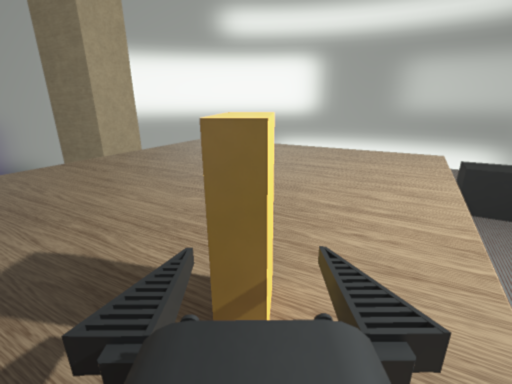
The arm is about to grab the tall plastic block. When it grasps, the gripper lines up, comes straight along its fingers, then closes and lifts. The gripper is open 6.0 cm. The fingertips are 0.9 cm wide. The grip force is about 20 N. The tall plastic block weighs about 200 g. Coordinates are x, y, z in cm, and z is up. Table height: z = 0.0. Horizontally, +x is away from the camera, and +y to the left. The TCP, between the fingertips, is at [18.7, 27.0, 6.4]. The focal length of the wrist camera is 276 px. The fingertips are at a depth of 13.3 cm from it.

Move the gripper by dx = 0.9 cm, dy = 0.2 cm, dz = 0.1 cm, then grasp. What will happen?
It's held firmly, and lifts cleanly.

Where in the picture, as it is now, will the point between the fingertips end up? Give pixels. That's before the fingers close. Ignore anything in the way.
[251, 244]
